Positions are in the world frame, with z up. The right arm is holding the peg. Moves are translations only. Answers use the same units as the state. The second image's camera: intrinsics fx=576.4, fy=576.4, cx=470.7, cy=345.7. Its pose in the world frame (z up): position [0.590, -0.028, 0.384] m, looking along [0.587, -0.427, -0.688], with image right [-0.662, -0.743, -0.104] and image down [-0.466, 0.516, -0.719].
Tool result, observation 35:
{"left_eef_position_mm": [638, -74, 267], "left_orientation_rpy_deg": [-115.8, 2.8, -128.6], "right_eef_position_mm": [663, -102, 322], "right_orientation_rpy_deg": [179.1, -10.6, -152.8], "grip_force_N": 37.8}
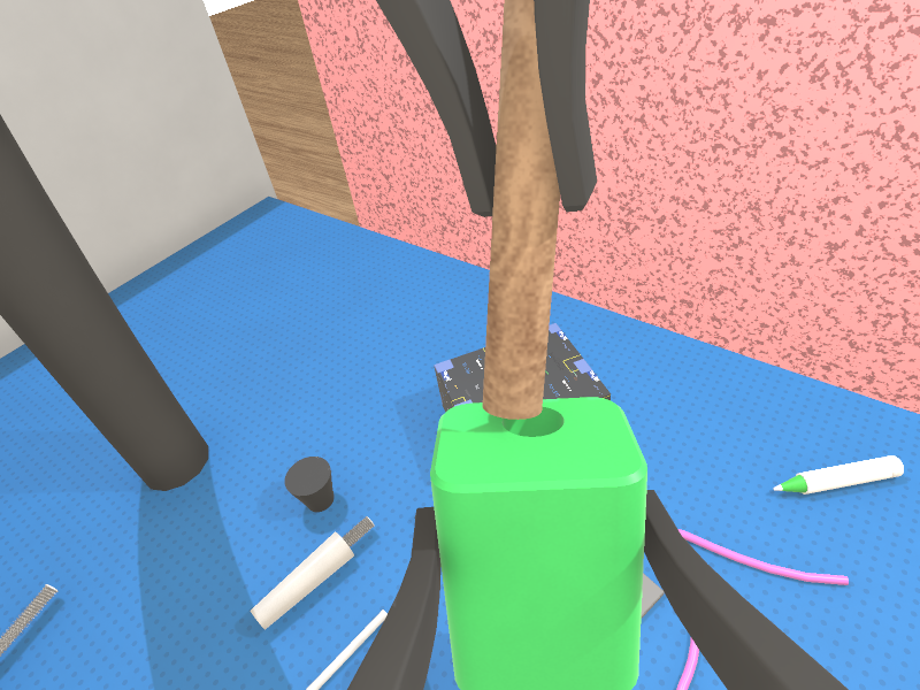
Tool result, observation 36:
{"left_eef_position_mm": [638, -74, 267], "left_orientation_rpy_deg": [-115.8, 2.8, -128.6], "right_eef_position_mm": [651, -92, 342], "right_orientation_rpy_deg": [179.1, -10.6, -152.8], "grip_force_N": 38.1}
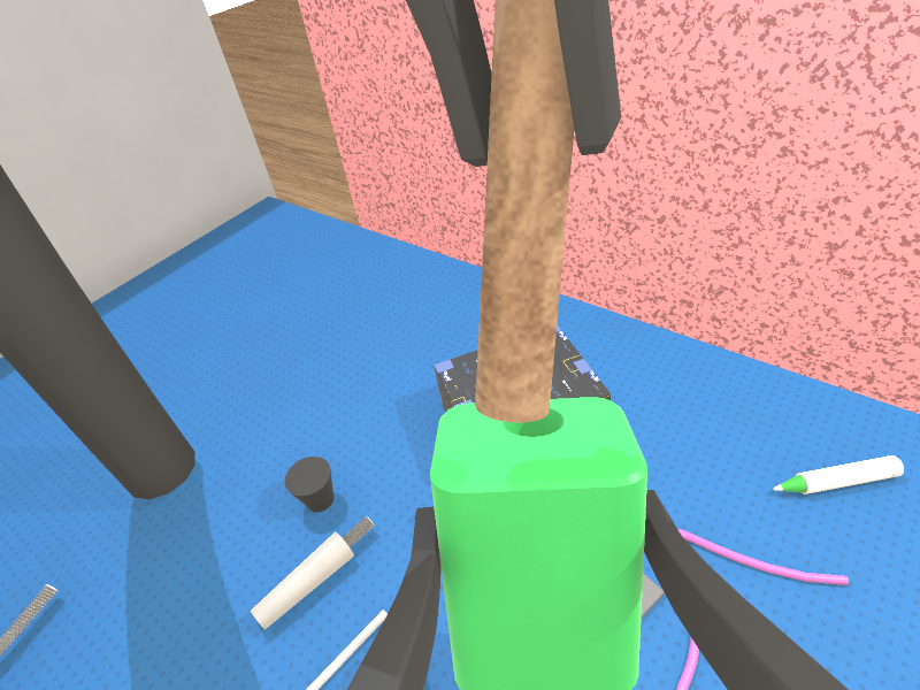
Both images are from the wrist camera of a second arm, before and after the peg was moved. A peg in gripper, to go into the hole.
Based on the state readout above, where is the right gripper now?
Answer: [651, -92, 342]

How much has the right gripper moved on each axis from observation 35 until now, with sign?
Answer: [-12, 10, 20]
